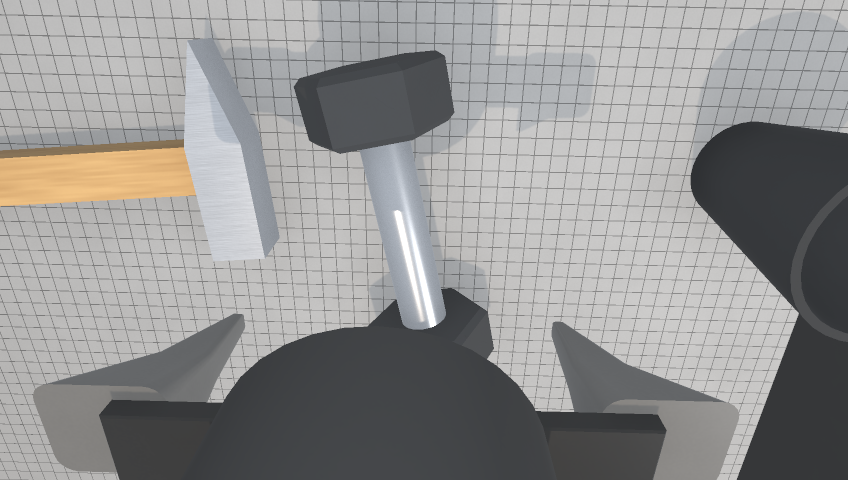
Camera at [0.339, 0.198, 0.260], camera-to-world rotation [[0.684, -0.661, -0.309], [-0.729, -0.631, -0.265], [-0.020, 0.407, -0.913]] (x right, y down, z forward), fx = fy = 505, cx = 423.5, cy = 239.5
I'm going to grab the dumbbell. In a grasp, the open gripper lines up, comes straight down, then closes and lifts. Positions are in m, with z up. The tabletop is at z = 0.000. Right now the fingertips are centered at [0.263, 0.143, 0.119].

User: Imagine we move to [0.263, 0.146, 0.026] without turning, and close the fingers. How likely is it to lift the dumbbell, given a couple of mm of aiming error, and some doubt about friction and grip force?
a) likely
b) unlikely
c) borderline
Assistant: c
